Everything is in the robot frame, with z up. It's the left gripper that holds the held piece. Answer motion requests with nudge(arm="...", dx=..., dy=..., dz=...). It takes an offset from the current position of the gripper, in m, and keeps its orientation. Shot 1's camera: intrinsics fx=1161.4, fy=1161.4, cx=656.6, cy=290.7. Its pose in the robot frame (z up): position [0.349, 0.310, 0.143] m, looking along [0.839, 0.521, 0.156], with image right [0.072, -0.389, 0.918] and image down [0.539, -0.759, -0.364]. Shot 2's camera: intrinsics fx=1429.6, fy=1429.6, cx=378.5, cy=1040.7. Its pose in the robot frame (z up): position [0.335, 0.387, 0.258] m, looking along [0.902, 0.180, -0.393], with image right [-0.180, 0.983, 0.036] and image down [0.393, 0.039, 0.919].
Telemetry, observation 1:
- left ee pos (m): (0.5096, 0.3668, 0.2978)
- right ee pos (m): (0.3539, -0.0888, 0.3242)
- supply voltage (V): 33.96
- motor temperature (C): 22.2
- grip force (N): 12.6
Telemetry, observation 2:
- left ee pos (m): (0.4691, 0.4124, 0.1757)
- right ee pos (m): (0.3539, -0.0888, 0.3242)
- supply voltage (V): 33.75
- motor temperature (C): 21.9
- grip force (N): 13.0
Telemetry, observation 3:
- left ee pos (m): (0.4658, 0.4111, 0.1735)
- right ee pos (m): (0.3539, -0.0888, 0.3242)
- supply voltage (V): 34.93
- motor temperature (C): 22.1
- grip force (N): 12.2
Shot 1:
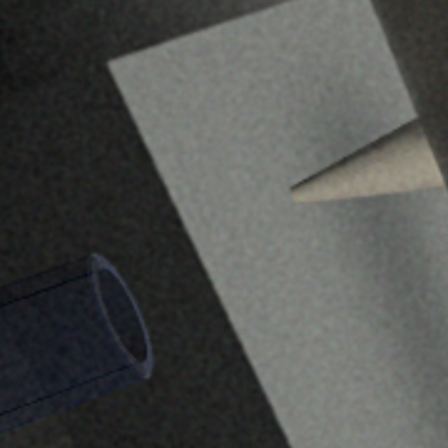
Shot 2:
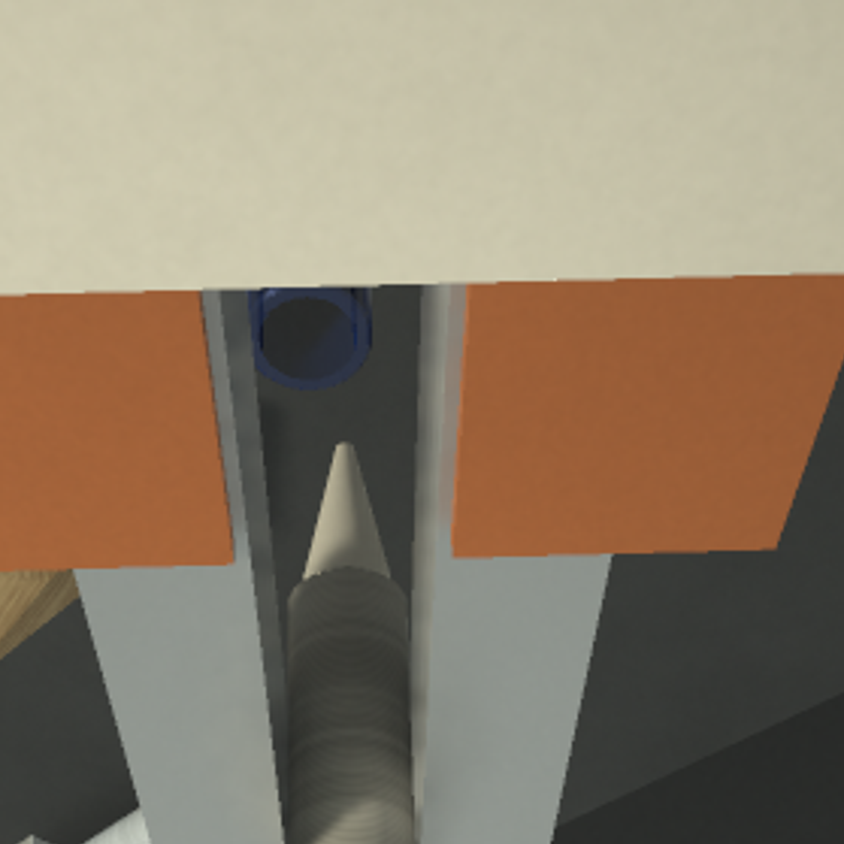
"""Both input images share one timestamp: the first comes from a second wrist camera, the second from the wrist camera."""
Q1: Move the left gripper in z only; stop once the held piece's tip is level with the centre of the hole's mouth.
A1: nudge(arm="left", dx=0.0000, dy=0.0000, dz=-0.0244)
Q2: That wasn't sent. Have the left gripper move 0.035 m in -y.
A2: nudge(arm="left", dx=0.0000, dy=-0.0350, dz=0.0000)
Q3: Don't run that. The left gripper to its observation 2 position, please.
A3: nudge(arm="left", dx=0.0033, dy=0.0013, dz=0.0022)
